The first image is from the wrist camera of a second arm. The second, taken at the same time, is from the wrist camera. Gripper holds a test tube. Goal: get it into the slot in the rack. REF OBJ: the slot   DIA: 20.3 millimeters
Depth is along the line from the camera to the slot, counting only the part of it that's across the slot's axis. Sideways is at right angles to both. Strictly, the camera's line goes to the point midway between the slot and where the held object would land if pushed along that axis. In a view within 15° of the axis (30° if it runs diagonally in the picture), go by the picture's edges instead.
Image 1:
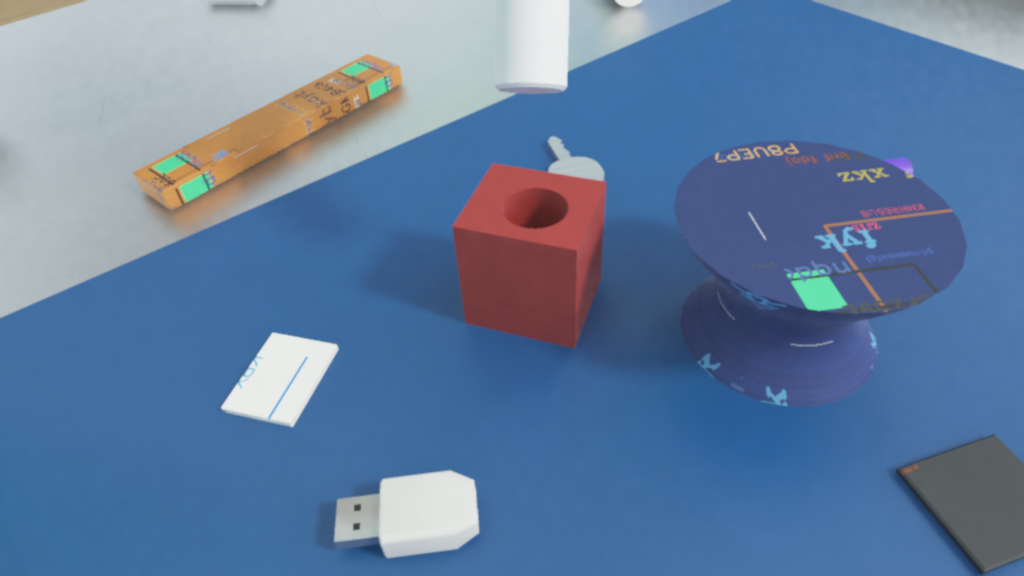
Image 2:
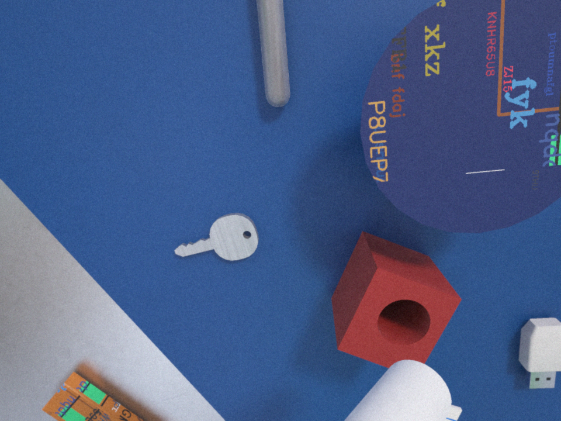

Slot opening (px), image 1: x=535, y=207
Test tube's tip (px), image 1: x=530, y=90
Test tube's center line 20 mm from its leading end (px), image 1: x=531, y=13
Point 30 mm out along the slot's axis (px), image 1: x=532, y=120
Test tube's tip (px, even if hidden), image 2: x=417, y=389
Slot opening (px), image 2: x=403, y=322
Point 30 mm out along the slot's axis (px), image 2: x=425, y=374
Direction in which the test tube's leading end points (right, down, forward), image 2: [0.61, -0.16, 0.78]
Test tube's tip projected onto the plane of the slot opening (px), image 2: x=392, y=323
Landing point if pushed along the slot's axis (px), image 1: x=533, y=199

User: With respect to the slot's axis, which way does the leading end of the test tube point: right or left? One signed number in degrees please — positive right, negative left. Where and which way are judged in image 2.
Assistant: 29

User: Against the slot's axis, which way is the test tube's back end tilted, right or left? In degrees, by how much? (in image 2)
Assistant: Left, 29°

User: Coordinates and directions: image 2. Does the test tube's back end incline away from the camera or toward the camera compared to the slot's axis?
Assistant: Toward

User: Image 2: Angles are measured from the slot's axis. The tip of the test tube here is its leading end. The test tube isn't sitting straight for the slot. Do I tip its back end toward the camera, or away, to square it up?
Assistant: Away

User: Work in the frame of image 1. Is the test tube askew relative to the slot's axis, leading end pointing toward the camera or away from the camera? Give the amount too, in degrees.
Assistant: Toward, 34°

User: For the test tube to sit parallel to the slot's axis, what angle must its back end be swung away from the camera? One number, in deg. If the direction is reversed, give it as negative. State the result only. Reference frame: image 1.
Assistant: -34

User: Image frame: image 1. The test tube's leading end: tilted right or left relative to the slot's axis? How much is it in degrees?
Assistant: Left, 3°
